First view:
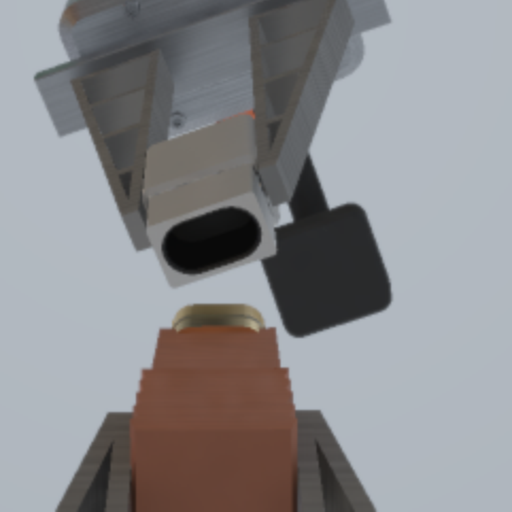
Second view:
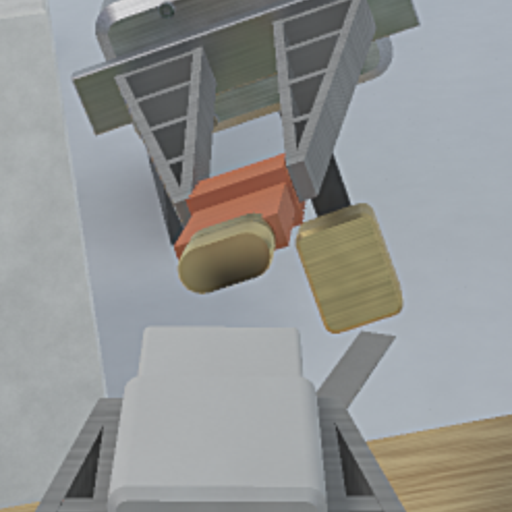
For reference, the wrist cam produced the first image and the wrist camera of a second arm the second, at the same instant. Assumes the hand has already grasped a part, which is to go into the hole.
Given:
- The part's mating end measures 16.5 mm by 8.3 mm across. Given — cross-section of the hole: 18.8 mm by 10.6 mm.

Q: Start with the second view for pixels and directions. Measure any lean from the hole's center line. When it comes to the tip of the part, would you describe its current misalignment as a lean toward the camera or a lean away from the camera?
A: Toward
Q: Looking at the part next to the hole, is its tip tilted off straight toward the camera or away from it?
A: Its tip is tilted off toward the camera.
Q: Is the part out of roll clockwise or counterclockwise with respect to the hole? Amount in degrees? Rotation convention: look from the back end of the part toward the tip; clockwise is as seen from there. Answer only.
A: 20° clockwise
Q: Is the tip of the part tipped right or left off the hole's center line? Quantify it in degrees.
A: 5° left
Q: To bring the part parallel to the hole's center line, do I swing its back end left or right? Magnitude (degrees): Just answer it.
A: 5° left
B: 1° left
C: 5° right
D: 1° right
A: A
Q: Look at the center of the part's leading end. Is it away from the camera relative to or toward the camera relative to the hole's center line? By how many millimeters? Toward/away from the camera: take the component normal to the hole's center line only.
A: 2.9 mm toward
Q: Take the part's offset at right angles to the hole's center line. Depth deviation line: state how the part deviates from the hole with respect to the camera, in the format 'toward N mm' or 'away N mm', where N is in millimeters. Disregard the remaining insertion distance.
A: toward 2.9 mm
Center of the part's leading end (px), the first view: (218, 325)
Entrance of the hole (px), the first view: (211, 240)
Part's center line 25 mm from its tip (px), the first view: (217, 368)
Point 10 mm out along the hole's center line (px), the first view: (211, 265)
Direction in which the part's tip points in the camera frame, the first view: [0.01, -0.02, 1.00]
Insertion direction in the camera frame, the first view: [-0.01, -0.29, 0.96]
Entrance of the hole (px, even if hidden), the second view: (221, 370)
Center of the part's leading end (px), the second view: (224, 263)
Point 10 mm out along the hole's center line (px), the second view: (222, 334)
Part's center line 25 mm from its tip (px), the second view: (236, 232)
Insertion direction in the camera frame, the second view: [-0.01, 0.31, -0.95]
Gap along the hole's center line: 27.3 mm
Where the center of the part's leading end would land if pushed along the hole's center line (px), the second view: (222, 353)
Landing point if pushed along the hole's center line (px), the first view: (216, 253)
